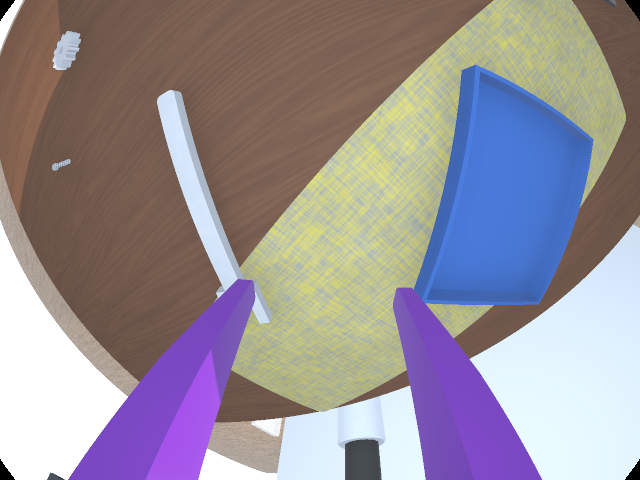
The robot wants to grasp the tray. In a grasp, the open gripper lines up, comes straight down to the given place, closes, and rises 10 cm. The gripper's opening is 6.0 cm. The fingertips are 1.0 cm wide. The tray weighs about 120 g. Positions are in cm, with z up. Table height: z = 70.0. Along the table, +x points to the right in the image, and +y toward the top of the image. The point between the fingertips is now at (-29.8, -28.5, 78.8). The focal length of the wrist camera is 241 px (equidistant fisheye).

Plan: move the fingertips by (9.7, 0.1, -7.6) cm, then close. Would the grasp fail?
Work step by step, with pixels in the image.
Open fingertips: (419, 227) and (484, 231)
Their height above the table: 1.2 cm
Way in: clear.
The fingers overlap it by 0.9 cm from their tips.
Width at the pads: 0.4 cm
Once gripped, the pads press on it head-on.
Weight: about 120 g
Center of mass: (519, 207), 8.4 cm horizontally from the middle of where it's gripped
The pads can hold that.
Answer: No

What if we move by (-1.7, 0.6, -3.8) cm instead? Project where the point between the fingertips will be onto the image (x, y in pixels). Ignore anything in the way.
(295, 241)

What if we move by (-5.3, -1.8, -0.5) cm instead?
(221, 310)

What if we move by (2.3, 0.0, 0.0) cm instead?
(378, 293)

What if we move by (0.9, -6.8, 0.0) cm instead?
(337, 382)

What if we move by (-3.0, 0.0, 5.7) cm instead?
(204, 410)

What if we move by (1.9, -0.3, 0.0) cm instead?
(368, 299)

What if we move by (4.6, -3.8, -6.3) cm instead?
(388, 284)

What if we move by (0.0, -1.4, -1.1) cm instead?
(324, 303)
